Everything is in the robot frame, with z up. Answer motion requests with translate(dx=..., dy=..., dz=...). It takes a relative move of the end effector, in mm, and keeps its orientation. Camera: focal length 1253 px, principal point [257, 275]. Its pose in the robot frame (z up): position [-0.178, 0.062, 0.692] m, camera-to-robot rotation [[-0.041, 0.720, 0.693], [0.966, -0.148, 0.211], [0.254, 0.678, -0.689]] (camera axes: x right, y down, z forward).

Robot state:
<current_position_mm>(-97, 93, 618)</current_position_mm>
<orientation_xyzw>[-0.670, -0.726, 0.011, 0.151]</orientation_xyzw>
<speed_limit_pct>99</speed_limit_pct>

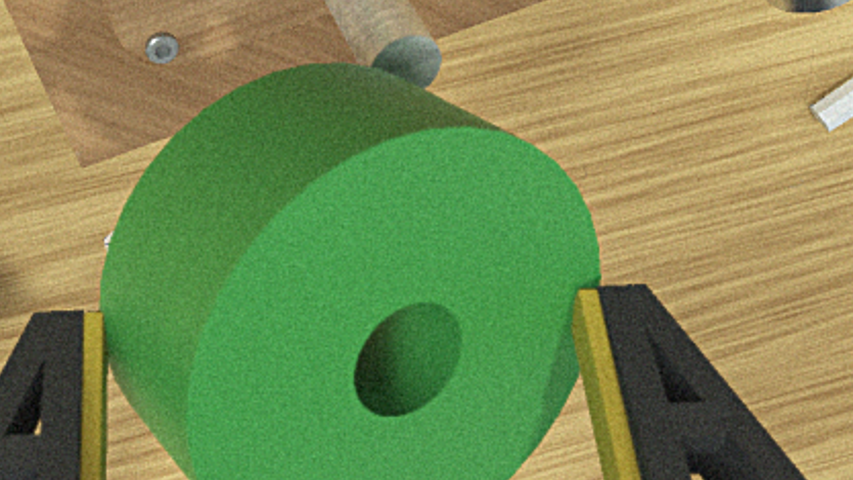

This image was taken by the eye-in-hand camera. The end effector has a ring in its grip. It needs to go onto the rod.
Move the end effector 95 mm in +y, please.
translate(dx=0, dy=95, dz=0)
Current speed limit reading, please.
99%
